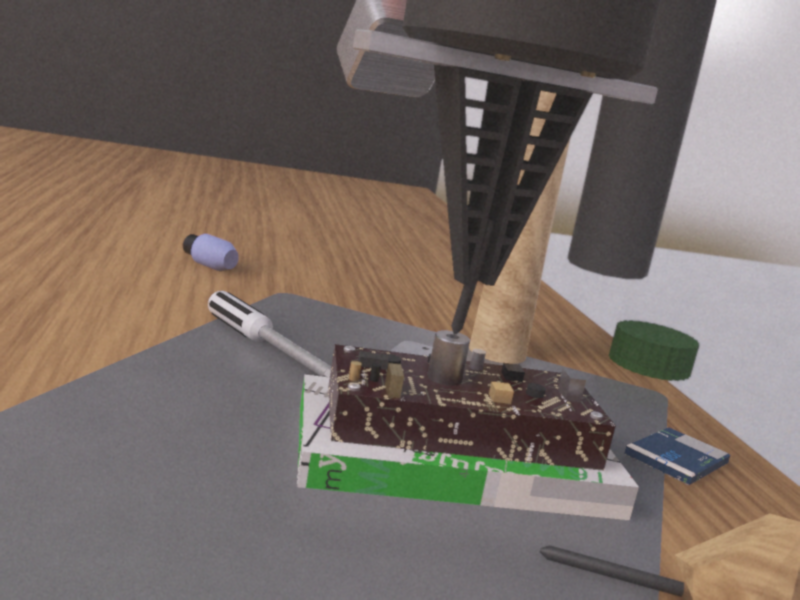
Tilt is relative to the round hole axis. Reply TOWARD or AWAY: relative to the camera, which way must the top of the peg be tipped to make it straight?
TOWARD
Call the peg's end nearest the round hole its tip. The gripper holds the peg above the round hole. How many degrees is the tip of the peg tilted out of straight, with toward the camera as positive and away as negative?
+3°
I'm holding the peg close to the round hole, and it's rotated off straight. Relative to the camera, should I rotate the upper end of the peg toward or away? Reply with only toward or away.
toward
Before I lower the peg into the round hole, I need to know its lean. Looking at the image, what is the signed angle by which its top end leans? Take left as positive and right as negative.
-6°
